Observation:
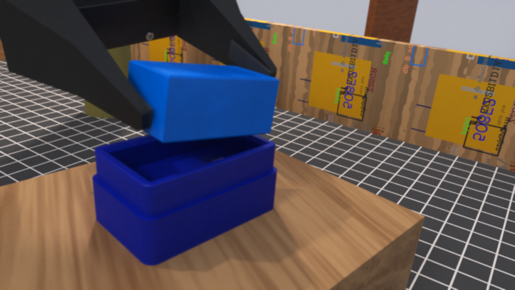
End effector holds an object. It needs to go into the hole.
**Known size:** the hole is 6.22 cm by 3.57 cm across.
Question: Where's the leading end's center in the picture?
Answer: (201, 127)
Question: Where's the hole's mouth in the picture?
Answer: (189, 145)
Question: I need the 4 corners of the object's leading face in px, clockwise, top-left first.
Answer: (127, 121), (228, 116), (267, 133), (163, 143)
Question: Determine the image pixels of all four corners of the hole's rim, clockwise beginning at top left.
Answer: (107, 148), (217, 121), (264, 142), (151, 178)
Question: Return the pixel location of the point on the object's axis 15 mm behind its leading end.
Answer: (205, 95)
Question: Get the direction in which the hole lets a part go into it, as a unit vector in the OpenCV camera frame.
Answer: [-0.07, 0.92, 0.39]
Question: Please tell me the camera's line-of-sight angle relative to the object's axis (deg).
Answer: 75
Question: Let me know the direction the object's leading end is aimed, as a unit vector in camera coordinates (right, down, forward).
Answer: [-0.16, 0.94, 0.29]
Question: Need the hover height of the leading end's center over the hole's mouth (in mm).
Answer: 9
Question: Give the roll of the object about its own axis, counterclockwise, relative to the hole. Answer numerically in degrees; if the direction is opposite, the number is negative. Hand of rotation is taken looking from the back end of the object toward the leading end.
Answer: -3
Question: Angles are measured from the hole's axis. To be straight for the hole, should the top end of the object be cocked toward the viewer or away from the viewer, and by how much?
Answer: Toward the viewer, 5°
